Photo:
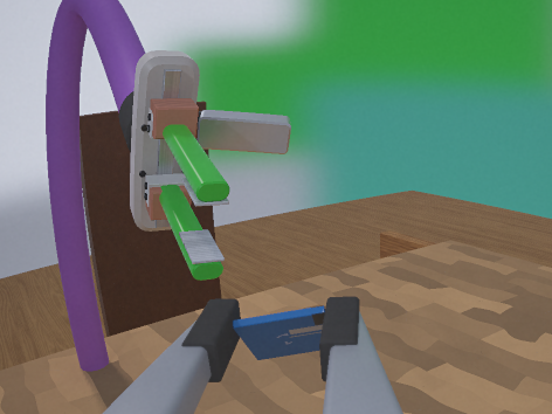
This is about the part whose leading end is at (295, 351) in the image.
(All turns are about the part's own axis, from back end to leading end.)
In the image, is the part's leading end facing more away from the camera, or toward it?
away
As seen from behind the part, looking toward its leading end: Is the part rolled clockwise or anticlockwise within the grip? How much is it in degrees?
anticlockwise, 9°
